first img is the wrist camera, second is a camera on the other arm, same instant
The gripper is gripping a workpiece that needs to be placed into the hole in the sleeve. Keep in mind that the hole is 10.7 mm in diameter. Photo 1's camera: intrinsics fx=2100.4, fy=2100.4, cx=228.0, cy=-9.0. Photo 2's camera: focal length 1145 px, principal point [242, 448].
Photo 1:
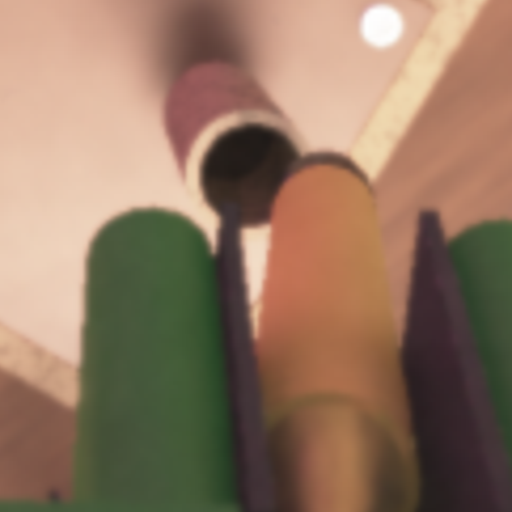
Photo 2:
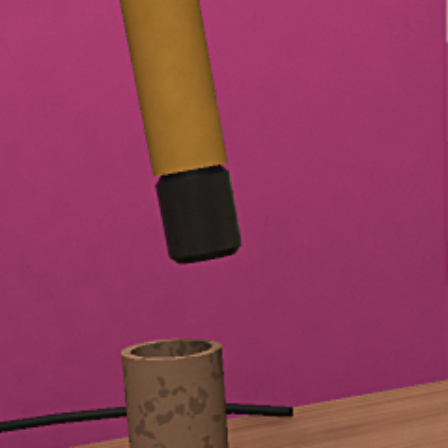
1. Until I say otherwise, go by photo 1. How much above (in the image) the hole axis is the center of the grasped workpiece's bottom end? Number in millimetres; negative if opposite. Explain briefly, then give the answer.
Leading end at [324, 197], hole at [251, 175]
Gap along the axis ≈ 11.8 mm
Pushed straight in, it lands at [309, 178]
Its miss has a component of 3.8 px down in the image
Scale that way ≈ 9.82 px/mm
Offset = 3.8 / 9.82 = 0.4 mm
Final answer: -0.4
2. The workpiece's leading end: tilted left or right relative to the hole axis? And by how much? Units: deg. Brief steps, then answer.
Leading end at [324, 197]
50 mm back along its center line: [325, 307]
If it were straight, that would be at [411, 311]
The difference has a component of 84.5 px left
At about 13.8 px/mm, that's 84.5 / 13.8 = 6.1 mm
Its rear end leans asin(6.1 / 50) = 7° that way, so its leading end points right
Final answer: Right, 7°
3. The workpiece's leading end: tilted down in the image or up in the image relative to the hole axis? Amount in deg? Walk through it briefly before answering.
Leading end at [324, 197]
50 mm back along its center line: [325, 307]
If it were straight, that would be at [411, 311]
The difference has a component of 4.3 px up in the image
At about 13.75 px/mm, that's 4.3 / 13.75 = 0.3 mm
Its rear end leans asin(0.3 / 50) = 0° that way
Final answer: 0°
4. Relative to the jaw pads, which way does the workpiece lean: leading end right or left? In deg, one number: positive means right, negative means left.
+7
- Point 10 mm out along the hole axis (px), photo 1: [260, 191]
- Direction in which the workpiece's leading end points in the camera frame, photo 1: [0.04, -0.06, 1.00]
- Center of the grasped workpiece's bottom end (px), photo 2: [206, 258]
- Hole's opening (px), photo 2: [171, 348]
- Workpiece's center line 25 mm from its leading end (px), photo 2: [169, 53]
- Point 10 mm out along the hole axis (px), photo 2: [165, 272]
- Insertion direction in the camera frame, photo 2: [0.06, 0.96, 0.29]
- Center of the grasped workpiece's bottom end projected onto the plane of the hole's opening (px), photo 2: [213, 349]
